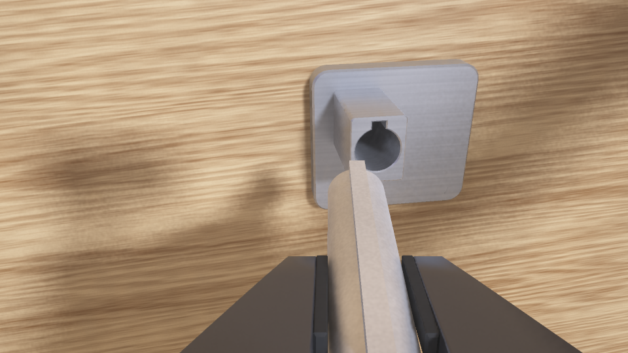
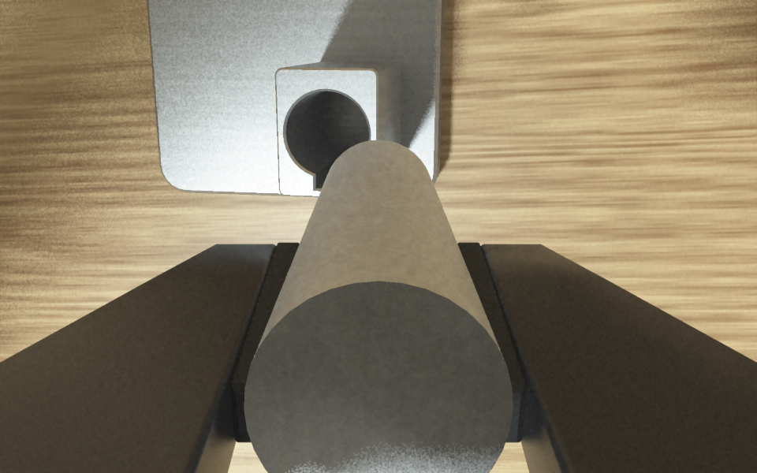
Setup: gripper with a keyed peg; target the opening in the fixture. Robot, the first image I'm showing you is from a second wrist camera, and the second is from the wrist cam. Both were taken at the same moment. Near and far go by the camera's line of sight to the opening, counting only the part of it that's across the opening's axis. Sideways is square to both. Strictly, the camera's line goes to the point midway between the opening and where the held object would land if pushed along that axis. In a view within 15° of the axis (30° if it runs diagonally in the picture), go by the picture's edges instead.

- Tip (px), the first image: (355, 194)
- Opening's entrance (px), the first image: (378, 150)
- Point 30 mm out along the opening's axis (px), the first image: (402, 189)
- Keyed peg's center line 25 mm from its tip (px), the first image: (361, 247)
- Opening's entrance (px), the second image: (326, 134)
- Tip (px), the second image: (378, 194)
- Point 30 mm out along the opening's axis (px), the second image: (284, 159)
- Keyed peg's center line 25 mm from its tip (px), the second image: (378, 237)
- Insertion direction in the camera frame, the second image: [0.15, -0.26, 0.95]
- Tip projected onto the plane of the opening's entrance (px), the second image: (407, 154)
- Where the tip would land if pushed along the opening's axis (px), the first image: (334, 144)
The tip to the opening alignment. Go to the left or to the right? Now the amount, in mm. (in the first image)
12.7 mm right
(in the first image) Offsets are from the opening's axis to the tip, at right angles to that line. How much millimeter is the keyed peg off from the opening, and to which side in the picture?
12.7 mm to the left
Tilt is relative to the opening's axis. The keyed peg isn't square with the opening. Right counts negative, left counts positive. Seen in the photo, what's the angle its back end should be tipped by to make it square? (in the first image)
-8°
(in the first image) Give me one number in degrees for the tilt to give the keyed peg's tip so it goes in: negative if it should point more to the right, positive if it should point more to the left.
+8°
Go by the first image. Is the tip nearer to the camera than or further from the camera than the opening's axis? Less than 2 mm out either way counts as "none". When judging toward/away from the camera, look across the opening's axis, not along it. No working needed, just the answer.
Nearer
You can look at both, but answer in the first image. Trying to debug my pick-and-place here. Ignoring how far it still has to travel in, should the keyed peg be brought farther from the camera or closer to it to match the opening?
Farther
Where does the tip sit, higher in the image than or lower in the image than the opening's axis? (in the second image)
Lower
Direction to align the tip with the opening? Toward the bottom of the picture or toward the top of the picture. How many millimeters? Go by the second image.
3.7 mm up
